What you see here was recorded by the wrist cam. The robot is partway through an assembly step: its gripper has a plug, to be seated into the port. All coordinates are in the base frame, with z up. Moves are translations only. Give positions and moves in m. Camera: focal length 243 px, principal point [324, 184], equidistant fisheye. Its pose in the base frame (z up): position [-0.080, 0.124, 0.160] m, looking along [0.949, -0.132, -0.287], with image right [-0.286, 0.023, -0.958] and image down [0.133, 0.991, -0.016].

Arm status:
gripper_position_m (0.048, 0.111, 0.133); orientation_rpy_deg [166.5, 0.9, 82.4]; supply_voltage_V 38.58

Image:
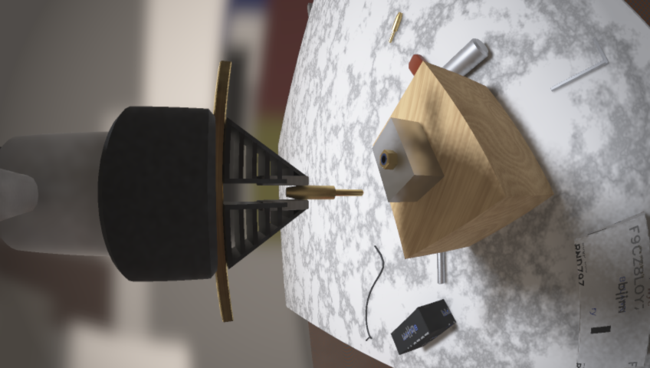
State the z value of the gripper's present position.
0.133
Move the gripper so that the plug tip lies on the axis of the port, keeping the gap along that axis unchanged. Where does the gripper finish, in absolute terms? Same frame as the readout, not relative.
(0.031, 0.095, 0.133)
